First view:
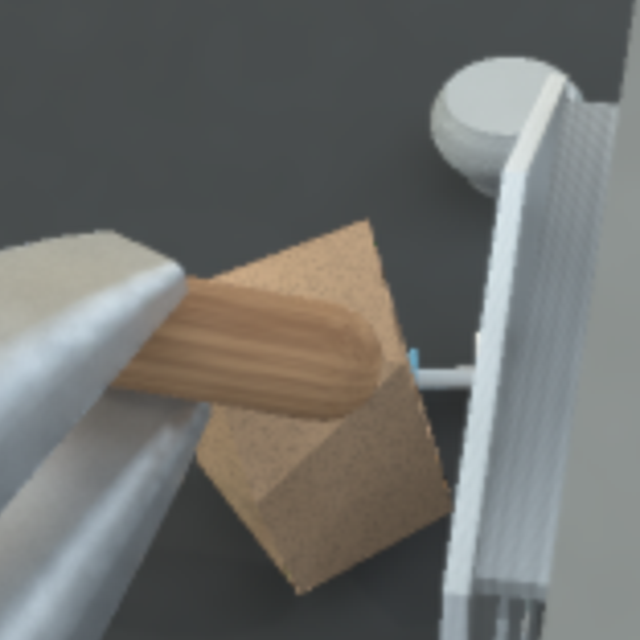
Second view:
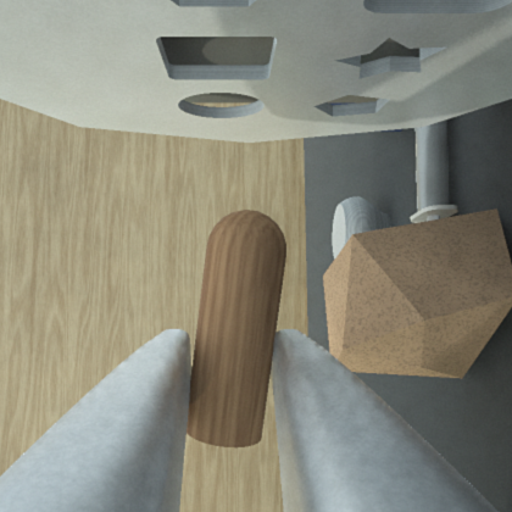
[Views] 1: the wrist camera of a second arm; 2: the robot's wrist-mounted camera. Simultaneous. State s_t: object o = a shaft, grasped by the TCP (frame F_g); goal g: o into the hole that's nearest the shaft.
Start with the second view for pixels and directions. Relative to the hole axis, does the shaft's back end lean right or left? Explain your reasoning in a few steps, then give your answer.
Tip at (251, 211)
50 mm back along its center line: (226, 407)
If it were straight, that would be at (250, 408)
The difference has a component of 24.4 px left
At about 3.91 px/mm, that's 24.4 / 3.91 = 6.2 mm
Its back end leans asin(6.2 / 50) = 7° that way, so its tip points right
Answer: Left
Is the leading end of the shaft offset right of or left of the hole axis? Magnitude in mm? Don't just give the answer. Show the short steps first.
Tip at (251, 211), hole at (221, 106)
Gap along the axis ≈ 25.0 mm
Pushed straight in, it lands at (252, 105)
Its miss has a component of 30.9 px right
Scale that way ≈ 4.15 px/mm
Offset = 30.9 / 4.15 = 7.4 mm
Answer: Right, 7.4 mm
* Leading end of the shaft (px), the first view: (380, 371)
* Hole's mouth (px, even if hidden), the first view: (532, 349)
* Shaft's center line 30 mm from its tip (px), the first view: (199, 339)
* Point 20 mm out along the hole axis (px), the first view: (409, 338)
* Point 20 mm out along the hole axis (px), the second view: (221, 190)
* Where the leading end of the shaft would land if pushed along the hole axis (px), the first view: (532, 385)
